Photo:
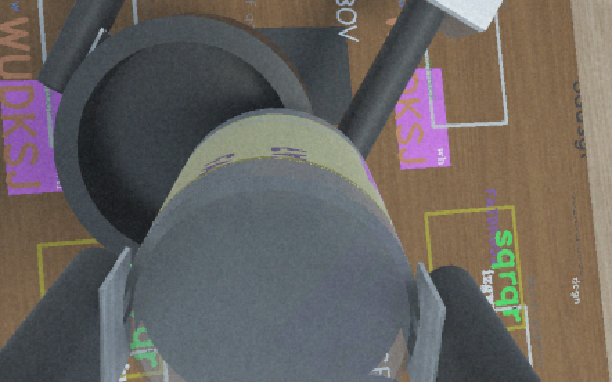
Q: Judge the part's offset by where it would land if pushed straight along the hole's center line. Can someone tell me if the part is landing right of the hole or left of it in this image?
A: It's landing right of it.
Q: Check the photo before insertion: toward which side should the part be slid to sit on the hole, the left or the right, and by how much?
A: The left, 25 mm
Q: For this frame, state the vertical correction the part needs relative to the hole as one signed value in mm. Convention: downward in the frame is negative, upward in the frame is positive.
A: +14 mm
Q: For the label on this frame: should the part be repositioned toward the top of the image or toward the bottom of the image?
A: Top
